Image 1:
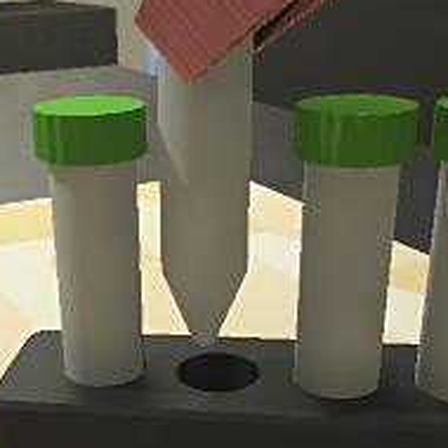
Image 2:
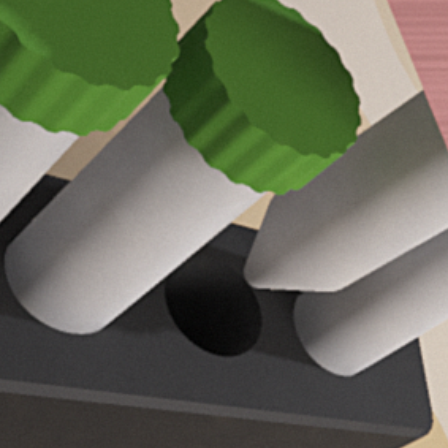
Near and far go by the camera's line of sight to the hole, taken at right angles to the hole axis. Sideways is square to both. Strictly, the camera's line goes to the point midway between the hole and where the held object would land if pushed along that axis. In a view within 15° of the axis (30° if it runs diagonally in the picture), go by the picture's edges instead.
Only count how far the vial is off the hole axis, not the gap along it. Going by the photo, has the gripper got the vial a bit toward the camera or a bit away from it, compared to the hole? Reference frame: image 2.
A bit away from the camera, 3.6 mm.

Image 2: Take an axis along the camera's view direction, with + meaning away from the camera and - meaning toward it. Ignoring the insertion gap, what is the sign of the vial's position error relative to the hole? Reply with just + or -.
+

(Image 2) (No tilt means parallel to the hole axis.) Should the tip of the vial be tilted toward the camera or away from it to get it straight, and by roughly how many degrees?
Toward the camera, 2°

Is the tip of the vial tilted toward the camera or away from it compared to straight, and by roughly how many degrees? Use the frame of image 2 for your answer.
Away from the camera, 2°

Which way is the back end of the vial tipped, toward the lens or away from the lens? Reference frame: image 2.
Toward the lens

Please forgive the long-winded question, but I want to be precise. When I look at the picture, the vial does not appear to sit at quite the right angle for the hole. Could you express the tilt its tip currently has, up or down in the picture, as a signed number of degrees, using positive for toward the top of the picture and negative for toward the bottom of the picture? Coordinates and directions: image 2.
+3°

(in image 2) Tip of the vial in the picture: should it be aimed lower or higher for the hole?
lower
